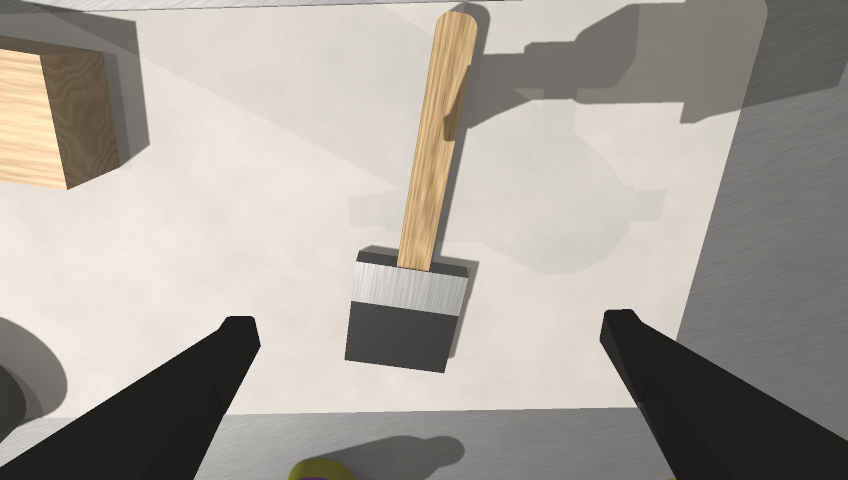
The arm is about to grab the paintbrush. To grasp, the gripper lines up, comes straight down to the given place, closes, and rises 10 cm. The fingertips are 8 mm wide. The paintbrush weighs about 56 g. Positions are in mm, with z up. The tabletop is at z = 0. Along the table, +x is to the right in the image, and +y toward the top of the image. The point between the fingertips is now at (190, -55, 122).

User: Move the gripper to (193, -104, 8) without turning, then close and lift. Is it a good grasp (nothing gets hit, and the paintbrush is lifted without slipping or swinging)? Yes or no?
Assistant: Yes
